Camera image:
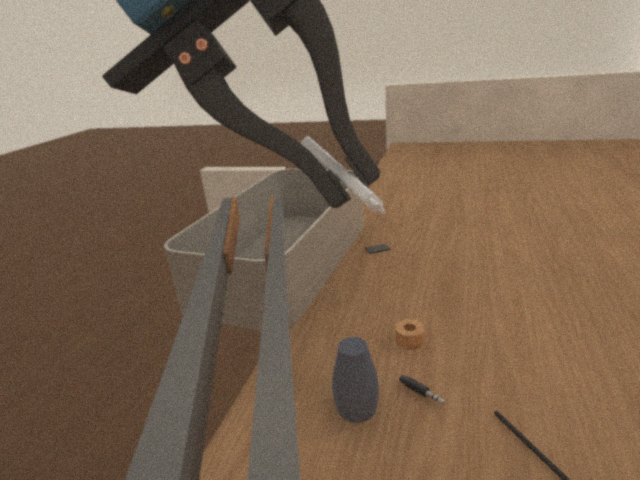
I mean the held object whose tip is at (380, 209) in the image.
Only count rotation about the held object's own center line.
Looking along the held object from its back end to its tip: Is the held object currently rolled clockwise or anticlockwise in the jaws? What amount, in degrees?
7° clockwise

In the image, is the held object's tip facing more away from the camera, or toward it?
toward

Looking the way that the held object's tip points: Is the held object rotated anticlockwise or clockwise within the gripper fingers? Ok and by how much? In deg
7° clockwise

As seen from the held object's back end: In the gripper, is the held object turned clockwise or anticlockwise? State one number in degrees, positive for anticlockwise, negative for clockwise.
-7
